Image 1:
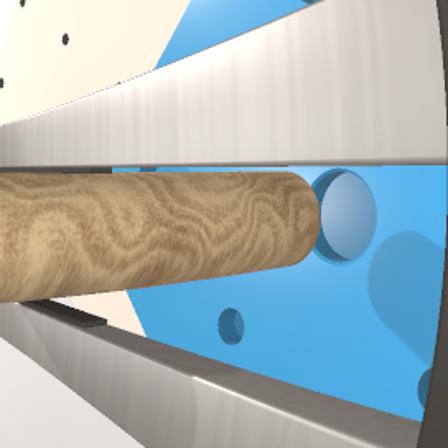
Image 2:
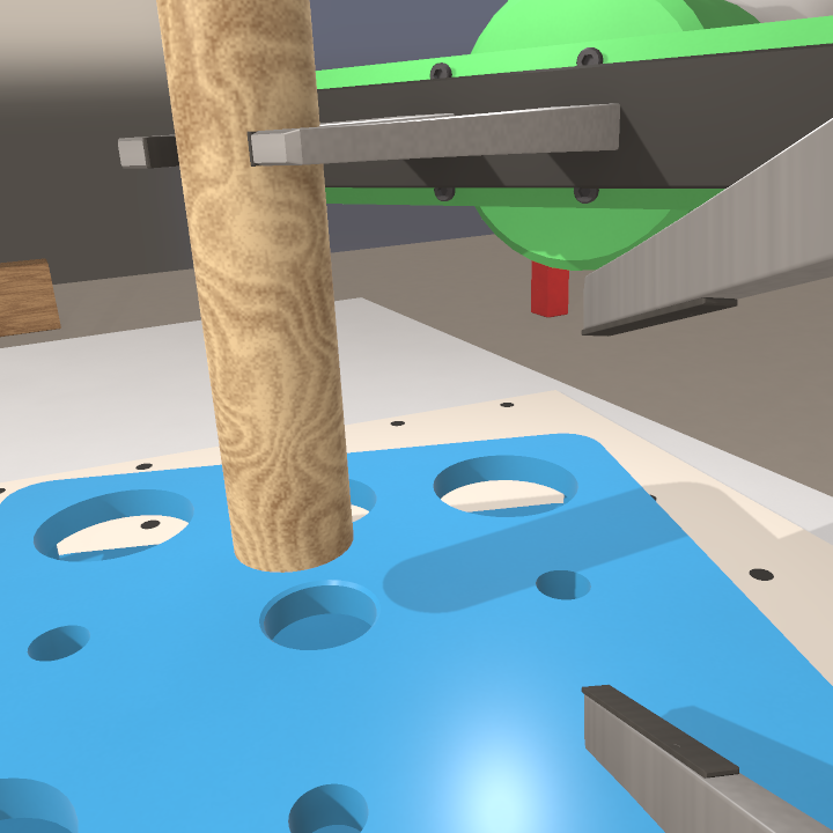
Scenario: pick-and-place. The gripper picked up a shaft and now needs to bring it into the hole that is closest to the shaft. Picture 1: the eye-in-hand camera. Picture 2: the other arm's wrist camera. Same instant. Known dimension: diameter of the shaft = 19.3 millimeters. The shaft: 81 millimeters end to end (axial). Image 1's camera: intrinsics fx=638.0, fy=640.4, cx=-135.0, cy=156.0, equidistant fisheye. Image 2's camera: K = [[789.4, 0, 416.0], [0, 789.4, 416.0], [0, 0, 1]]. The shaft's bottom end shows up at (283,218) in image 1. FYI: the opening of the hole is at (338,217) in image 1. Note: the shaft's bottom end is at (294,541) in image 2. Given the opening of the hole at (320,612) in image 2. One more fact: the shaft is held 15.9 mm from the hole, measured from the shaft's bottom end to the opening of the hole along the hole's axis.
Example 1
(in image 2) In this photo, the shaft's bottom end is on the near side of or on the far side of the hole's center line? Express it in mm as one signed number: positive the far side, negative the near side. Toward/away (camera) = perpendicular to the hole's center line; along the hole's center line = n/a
-2.5
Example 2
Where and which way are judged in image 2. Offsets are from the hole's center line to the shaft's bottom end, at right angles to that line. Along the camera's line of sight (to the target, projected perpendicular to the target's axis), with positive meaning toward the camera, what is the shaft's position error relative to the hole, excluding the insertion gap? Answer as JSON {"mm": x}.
{"mm": 2.5}
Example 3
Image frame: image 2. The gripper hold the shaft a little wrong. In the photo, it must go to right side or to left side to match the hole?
Right side
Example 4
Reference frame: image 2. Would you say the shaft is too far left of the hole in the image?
Yes
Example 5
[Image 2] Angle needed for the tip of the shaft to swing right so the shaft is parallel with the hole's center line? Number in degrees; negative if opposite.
0
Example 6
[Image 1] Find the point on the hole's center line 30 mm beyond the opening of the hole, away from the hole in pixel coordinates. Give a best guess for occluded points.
(255,226)
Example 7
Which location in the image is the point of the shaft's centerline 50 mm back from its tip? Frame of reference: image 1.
(93,233)
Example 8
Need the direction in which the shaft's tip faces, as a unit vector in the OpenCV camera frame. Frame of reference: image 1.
[0.97, 0.01, 0.26]
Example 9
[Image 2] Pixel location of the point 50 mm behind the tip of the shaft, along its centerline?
(259,228)
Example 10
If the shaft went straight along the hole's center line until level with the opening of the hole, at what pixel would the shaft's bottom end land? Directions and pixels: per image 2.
(303,623)
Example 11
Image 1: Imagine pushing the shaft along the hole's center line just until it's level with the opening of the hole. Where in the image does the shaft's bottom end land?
(324,214)
